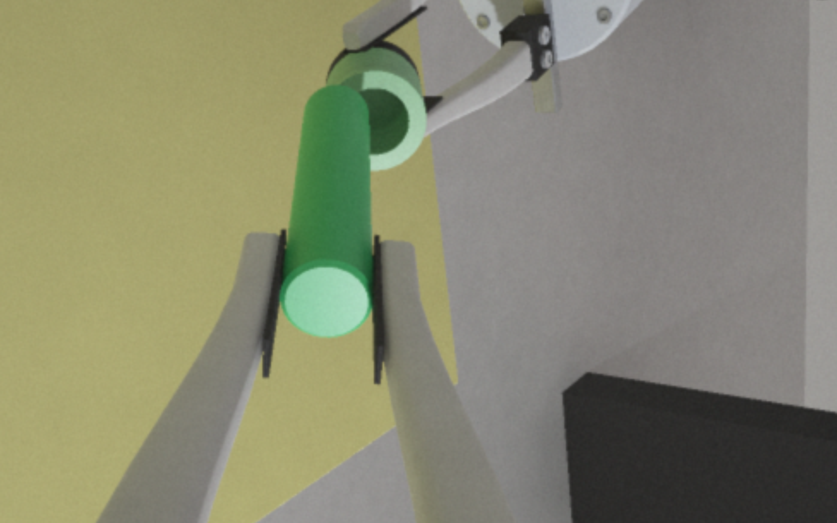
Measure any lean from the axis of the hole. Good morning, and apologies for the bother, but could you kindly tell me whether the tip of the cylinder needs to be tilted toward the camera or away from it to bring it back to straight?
Away

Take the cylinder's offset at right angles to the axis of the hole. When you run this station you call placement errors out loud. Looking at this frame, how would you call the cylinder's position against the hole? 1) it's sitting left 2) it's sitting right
1

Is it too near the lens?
Yes

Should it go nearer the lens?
No

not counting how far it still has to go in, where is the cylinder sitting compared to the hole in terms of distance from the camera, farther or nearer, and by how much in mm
nearer, 5 mm
